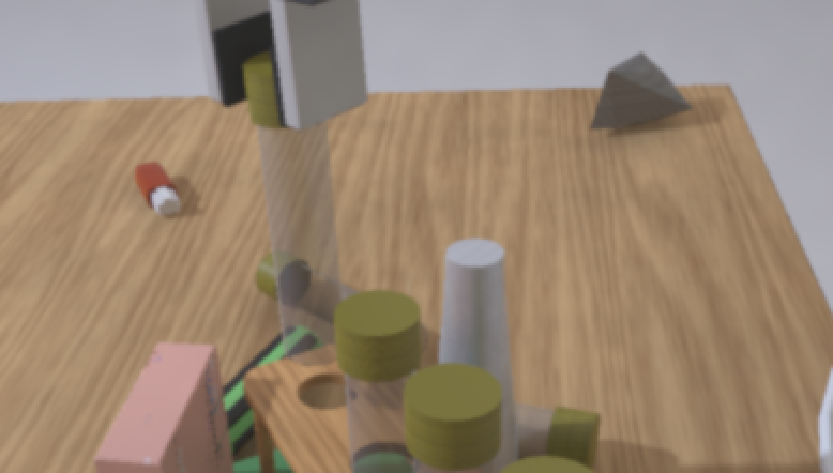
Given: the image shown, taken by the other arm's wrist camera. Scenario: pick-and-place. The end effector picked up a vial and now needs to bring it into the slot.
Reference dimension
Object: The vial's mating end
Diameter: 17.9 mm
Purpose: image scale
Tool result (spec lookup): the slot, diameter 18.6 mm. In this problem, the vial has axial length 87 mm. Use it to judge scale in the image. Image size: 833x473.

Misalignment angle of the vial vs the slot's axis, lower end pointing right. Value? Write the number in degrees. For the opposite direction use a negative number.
1
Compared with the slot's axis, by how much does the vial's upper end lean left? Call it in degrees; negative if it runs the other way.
1
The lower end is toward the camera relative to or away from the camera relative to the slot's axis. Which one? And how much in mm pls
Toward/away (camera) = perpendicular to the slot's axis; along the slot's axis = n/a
toward, 2.1 mm
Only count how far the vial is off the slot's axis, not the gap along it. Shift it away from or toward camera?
Away
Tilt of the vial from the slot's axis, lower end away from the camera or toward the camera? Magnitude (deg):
toward, 1°
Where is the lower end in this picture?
x=315, y=351
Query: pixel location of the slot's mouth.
x=327, y=391
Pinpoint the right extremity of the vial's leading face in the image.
x=343, y=348
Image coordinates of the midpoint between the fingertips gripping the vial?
x=286, y=103
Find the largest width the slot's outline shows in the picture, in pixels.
62 px
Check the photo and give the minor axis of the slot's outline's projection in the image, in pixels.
37 px
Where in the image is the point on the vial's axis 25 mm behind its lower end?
x=307, y=275
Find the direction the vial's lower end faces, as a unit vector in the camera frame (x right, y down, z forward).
[0.12, 0.87, 0.48]
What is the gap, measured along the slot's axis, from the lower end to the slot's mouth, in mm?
16.0 mm
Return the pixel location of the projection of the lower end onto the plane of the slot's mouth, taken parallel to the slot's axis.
x=319, y=395
